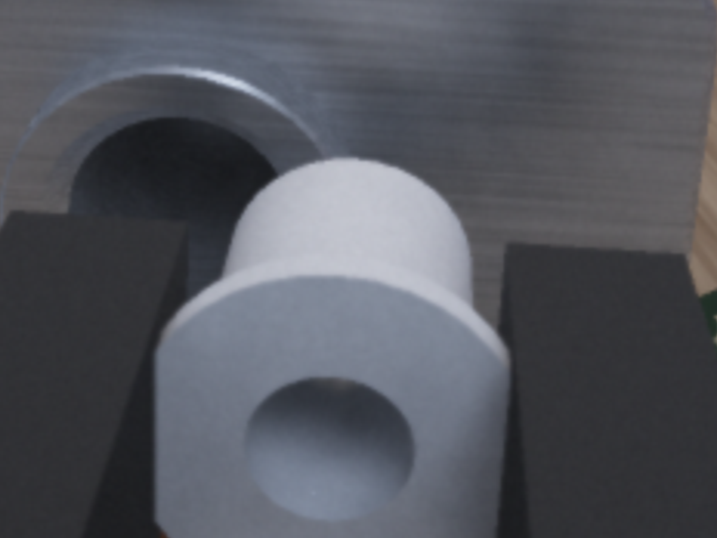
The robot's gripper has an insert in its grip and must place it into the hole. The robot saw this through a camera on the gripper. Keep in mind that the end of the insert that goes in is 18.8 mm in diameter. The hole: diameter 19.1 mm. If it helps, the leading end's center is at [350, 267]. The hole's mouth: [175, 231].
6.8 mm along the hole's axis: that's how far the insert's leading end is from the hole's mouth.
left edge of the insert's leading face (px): [231, 241]
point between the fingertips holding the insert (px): [341, 343]
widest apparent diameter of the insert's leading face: 242 px
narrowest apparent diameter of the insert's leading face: 209 px
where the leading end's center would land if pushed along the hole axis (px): [355, 217]
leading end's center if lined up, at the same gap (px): [157, 282]
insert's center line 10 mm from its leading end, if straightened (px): [340, 354]

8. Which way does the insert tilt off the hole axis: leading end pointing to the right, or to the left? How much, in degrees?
0 deg

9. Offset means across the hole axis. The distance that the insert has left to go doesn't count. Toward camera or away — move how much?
5.0 mm away from the camera.

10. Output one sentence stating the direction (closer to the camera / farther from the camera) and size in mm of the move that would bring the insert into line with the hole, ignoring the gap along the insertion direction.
Move it 5.0 mm farther from the camera.
